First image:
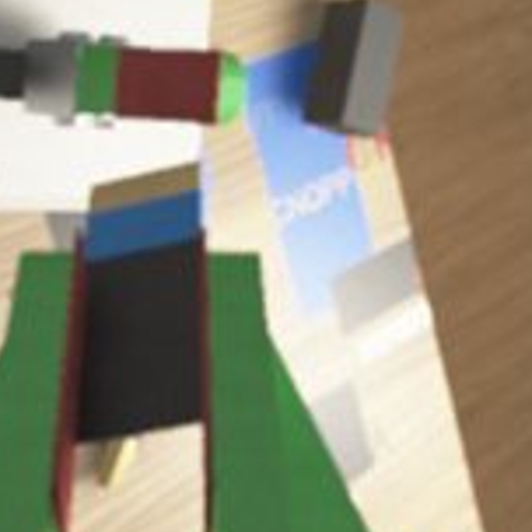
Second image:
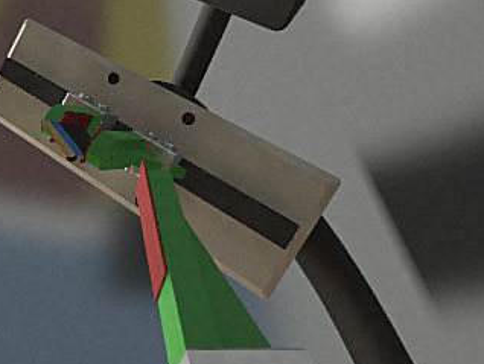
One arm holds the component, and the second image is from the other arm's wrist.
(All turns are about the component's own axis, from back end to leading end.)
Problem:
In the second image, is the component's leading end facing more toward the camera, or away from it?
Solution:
Toward

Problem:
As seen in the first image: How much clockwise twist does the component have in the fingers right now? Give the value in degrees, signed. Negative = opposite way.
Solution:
-19

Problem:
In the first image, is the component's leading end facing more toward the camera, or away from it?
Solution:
Away
